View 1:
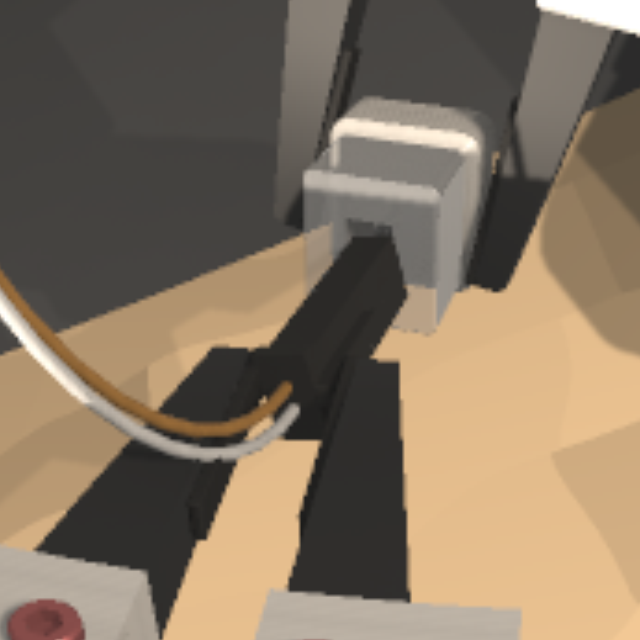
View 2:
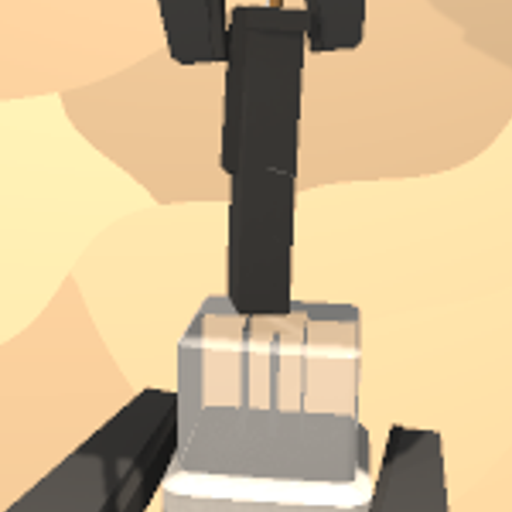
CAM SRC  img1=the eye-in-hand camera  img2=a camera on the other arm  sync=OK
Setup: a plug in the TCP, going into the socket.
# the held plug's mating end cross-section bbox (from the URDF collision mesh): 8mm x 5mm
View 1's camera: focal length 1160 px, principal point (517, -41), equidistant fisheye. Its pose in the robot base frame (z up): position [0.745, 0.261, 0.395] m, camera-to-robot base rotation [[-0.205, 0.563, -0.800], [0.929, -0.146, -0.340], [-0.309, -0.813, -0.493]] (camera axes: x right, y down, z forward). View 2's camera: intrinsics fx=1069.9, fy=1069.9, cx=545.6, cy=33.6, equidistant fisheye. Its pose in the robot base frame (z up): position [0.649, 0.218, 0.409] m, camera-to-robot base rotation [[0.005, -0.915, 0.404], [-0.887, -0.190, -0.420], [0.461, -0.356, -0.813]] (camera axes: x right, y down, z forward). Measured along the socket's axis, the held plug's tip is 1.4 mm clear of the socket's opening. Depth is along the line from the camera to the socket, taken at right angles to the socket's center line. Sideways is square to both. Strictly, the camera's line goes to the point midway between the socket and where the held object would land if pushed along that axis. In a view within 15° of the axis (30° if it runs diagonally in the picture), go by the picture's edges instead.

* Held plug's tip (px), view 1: (381, 266)
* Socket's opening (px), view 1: (368, 255)
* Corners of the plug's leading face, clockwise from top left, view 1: (352, 236), (393, 233), (409, 295), (369, 297)
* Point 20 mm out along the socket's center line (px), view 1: (308, 340)
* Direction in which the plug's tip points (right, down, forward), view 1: [0.20, -0.21, 0.96]
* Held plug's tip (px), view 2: (256, 305)
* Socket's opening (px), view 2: (275, 321)
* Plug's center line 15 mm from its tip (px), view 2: (263, 151)
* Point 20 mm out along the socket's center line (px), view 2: (285, 115)
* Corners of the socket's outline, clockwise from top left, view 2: (250, 308), (307, 312), (303, 335), (241, 331)
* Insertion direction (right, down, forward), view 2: [-0.07, 1.00, -0.03]
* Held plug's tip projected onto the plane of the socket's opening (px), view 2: (256, 319)
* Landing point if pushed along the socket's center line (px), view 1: (384, 260)
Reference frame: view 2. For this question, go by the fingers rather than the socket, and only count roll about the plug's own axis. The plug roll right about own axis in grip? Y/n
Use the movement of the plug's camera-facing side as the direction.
Yes
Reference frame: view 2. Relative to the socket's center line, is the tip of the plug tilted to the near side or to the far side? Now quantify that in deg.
0°
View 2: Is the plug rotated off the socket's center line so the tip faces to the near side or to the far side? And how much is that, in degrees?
0°
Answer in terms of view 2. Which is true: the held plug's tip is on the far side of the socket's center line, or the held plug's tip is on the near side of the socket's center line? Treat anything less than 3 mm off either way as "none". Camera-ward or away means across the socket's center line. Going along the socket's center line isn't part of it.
none
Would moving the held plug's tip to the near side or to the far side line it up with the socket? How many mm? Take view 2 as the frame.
Near side, 0.5 mm
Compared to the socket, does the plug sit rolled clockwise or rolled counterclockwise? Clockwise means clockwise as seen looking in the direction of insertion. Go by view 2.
Counterclockwise
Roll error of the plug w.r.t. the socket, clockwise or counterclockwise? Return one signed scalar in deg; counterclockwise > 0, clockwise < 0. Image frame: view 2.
14
